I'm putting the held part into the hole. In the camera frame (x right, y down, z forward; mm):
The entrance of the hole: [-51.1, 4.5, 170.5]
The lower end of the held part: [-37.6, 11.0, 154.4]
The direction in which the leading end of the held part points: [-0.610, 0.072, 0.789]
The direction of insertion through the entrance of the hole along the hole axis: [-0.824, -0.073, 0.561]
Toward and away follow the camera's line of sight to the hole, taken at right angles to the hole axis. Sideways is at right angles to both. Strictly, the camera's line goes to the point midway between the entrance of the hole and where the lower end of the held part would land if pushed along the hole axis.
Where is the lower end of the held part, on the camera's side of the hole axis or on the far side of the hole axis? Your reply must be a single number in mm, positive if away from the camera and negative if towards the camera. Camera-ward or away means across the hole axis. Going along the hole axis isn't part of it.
-5
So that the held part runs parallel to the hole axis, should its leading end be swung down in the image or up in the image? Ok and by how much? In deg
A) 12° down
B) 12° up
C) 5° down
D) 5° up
D
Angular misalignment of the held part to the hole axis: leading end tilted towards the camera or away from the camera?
away
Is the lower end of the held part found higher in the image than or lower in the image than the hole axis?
lower
